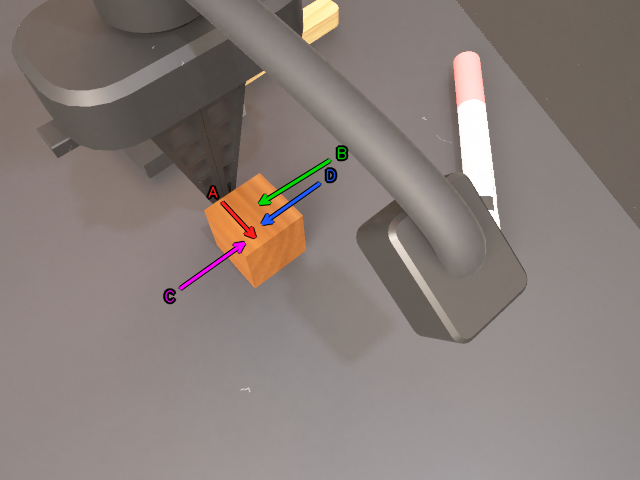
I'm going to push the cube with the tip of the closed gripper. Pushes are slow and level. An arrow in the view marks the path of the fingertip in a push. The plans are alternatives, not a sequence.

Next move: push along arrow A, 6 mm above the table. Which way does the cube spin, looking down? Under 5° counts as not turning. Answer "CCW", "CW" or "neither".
neither

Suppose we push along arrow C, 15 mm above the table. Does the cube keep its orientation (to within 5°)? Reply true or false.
true
